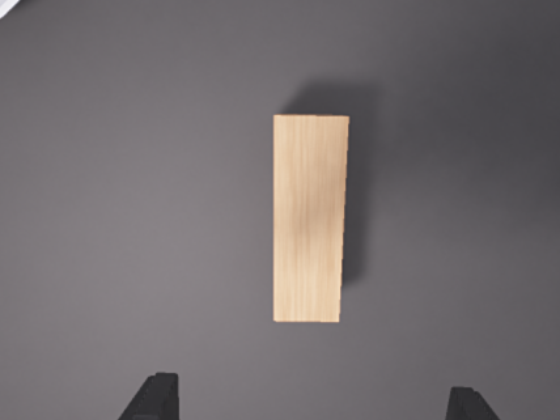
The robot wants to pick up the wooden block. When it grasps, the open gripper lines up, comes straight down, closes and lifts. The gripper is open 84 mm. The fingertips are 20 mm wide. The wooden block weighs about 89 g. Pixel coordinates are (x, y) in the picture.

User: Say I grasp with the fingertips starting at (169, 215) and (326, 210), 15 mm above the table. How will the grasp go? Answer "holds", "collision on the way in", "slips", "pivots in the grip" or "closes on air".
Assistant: collision on the way in
